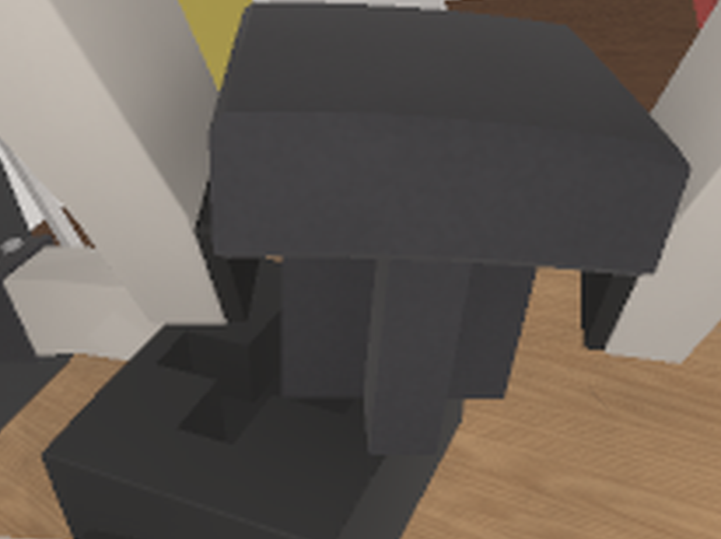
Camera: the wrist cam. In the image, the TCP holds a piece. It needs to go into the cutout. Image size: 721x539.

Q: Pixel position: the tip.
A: (392, 377)
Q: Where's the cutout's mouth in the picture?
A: (259, 369)
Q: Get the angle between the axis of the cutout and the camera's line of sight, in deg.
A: 52
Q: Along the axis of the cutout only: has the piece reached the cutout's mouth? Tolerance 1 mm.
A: Yes
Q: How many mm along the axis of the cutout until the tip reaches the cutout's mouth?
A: 0.9 mm
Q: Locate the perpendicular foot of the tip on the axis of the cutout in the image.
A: (258, 362)
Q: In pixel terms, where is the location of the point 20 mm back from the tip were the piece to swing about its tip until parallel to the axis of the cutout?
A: (399, 210)
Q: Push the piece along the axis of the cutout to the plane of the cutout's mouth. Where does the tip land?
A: (391, 383)
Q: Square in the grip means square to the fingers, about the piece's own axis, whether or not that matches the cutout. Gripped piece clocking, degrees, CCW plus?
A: +10°
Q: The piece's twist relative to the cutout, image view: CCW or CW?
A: CCW
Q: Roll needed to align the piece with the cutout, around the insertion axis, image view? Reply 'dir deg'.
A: cw 27
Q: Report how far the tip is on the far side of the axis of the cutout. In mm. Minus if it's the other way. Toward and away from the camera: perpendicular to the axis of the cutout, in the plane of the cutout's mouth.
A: -3.5
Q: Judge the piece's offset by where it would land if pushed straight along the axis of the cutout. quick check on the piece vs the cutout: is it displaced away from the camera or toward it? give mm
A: toward the camera, 3.5 mm
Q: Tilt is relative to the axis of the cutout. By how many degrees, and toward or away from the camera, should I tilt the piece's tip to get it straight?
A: 2 degrees, toward the camera.
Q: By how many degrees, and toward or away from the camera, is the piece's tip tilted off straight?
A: 2 degrees, away from the camera.
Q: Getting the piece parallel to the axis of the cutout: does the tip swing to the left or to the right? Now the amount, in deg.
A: 3° right
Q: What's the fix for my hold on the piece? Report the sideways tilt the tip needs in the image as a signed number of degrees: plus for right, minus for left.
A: 3°
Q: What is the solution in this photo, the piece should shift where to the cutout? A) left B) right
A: A
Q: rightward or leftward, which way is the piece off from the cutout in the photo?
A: rightward
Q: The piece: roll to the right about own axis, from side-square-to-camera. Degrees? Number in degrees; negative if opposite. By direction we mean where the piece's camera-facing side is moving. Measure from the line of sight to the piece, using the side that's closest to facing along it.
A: 9
